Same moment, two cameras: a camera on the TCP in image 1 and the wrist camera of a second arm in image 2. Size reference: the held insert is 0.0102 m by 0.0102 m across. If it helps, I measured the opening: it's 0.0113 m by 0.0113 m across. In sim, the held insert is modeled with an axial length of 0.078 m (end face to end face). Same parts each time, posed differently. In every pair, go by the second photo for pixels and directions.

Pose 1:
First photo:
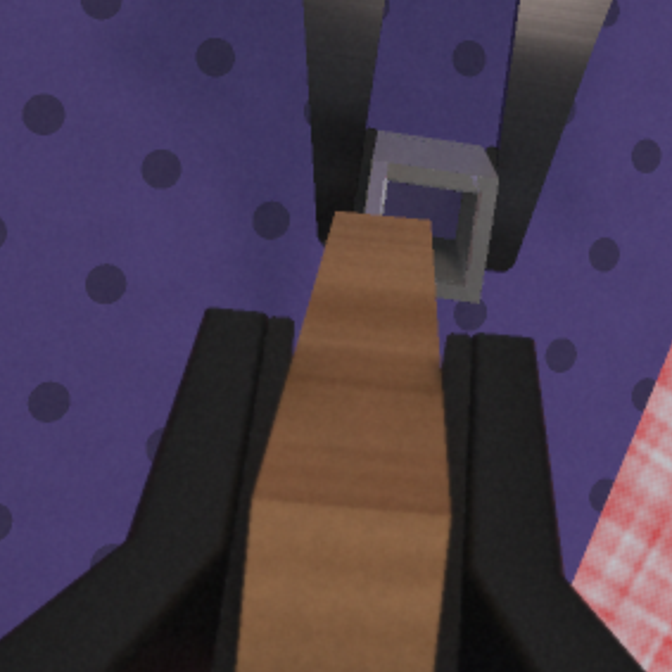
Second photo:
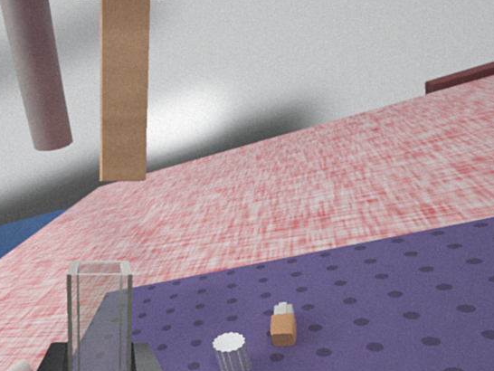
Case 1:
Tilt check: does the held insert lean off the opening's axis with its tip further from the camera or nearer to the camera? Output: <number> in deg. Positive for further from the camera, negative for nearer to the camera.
-2
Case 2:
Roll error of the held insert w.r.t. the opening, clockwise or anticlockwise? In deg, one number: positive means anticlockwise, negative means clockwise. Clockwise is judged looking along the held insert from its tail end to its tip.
3
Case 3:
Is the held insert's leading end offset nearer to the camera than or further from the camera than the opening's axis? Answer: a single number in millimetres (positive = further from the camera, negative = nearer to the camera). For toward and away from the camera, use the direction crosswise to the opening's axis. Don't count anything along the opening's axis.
0.5
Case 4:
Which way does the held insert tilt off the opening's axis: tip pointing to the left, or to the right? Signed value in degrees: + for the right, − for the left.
0
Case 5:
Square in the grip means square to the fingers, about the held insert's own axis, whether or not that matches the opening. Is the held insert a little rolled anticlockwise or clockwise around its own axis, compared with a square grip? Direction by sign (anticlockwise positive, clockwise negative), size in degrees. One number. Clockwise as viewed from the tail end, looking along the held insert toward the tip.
0
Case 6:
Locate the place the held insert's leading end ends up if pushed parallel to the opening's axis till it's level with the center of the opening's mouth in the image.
(120, 267)

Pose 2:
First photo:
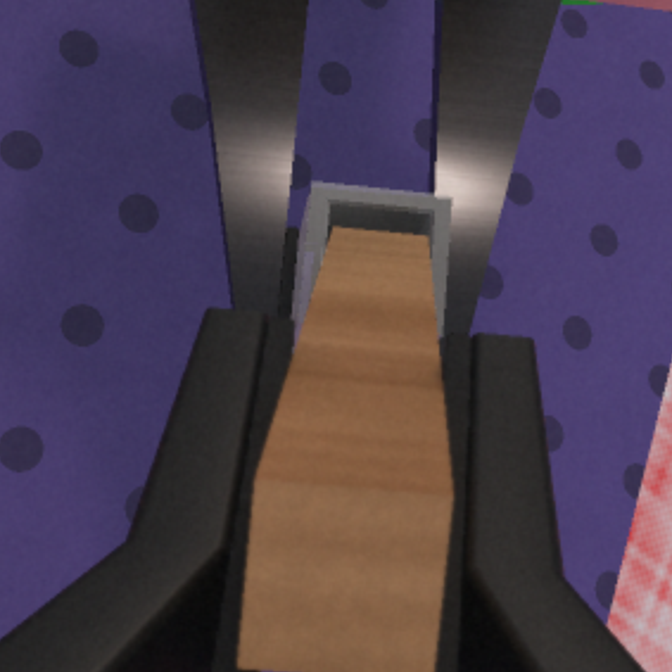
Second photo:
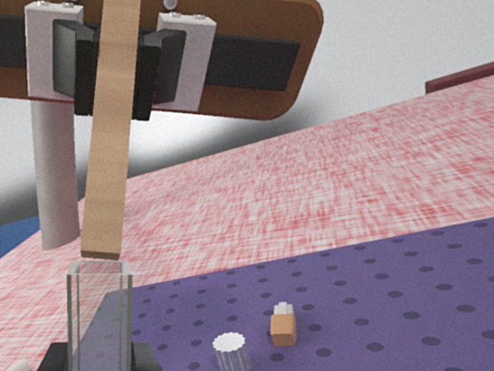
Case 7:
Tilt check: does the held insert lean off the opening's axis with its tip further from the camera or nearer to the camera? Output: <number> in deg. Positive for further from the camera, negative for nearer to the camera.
-23
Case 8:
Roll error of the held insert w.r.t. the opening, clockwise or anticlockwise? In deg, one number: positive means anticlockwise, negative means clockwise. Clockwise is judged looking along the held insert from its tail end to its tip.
0
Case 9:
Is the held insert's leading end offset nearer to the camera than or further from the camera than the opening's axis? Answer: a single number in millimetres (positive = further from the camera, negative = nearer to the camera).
2.8
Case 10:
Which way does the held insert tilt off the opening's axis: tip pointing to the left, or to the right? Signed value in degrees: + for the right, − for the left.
-5
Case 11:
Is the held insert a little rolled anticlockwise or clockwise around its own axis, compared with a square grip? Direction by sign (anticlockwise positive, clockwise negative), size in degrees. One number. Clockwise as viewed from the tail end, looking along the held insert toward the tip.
0
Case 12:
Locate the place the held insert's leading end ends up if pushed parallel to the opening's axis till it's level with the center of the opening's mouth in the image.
(100, 265)

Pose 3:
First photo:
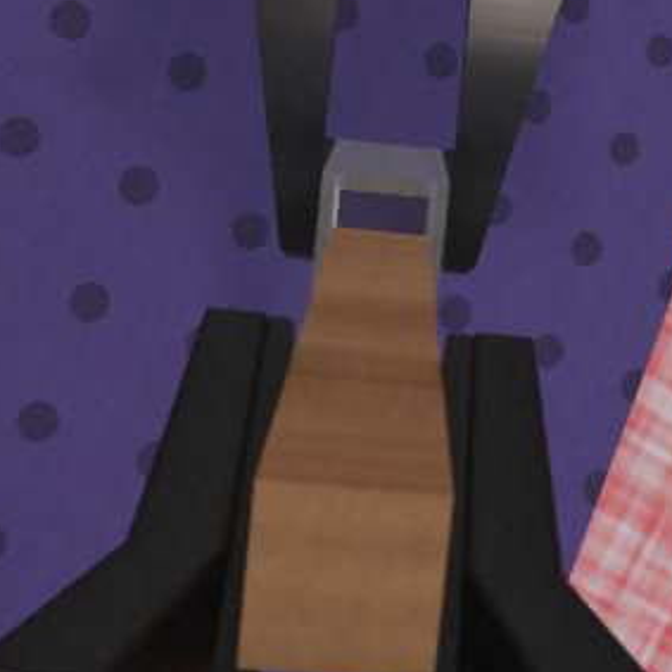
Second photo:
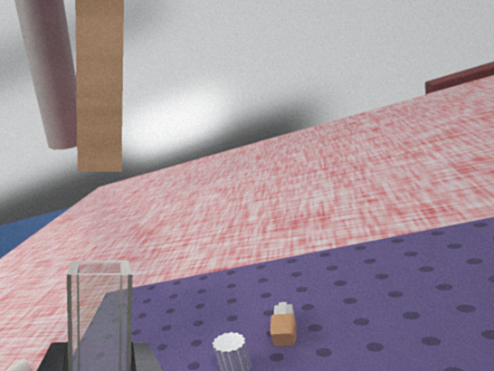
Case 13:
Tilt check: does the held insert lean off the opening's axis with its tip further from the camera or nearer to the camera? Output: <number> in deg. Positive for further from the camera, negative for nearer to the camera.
0
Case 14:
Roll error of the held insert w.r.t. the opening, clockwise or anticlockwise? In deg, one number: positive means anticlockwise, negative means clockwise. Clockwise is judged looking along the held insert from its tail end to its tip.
0
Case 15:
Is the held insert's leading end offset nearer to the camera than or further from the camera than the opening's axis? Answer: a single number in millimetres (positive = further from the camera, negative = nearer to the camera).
0.0
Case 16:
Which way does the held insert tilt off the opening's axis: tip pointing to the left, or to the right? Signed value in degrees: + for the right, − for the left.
0
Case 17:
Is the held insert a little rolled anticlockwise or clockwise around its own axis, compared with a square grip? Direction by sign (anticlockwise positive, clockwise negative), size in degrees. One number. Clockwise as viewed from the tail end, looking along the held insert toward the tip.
0
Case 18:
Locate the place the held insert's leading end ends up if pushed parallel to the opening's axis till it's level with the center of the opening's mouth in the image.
(99, 267)

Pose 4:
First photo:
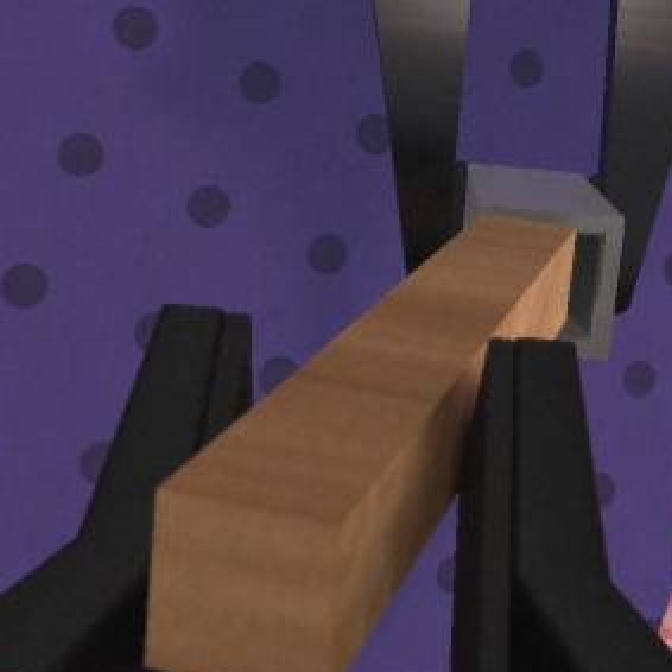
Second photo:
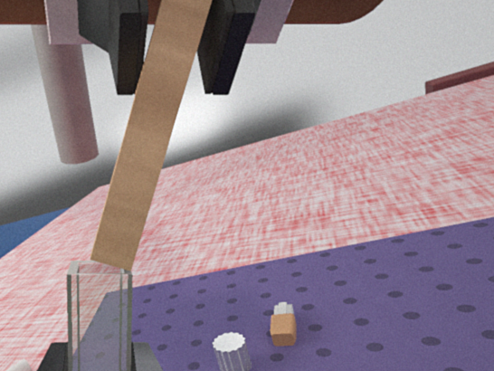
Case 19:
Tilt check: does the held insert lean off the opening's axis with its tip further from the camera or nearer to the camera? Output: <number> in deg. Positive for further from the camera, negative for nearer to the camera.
-4
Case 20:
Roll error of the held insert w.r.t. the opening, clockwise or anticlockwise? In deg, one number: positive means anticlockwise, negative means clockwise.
0
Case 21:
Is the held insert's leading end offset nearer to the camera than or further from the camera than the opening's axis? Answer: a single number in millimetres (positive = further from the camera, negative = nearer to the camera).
-1.9
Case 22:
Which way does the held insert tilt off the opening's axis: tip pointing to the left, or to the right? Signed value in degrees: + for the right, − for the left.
-16
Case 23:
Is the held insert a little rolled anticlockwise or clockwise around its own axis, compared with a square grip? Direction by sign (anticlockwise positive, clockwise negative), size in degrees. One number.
1
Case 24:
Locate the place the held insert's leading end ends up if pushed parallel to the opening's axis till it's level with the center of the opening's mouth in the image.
(109, 269)

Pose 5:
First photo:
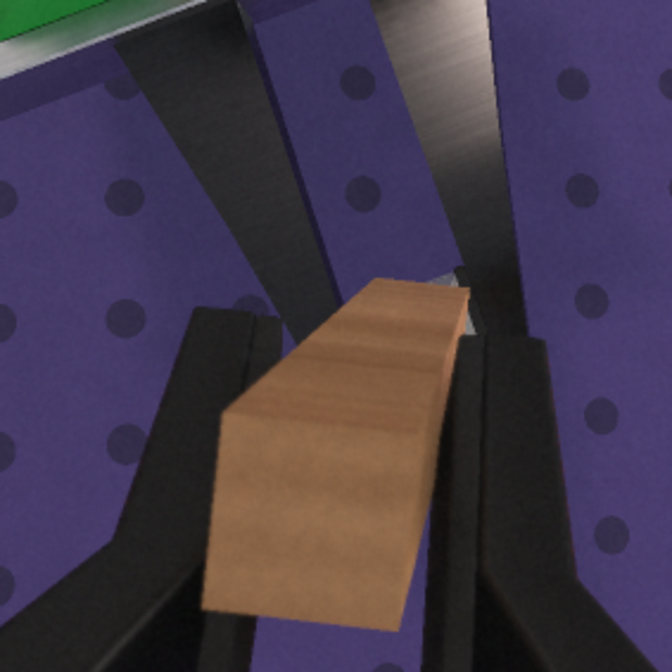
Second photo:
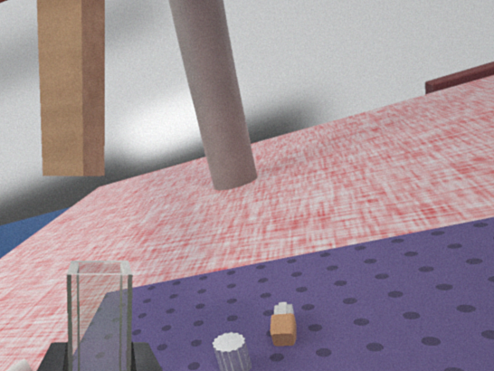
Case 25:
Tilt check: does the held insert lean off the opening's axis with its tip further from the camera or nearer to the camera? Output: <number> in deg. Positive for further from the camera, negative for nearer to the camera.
0
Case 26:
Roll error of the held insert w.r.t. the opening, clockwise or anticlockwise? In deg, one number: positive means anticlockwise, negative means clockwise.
-27
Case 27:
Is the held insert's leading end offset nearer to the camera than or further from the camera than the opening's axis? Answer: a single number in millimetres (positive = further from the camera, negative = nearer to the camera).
-7.1
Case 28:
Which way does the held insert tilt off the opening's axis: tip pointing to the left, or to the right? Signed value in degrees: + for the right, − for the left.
0
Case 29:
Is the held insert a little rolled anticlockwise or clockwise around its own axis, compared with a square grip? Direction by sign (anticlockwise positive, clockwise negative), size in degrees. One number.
0
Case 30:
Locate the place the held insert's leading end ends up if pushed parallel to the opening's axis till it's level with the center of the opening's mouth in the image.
(75, 274)
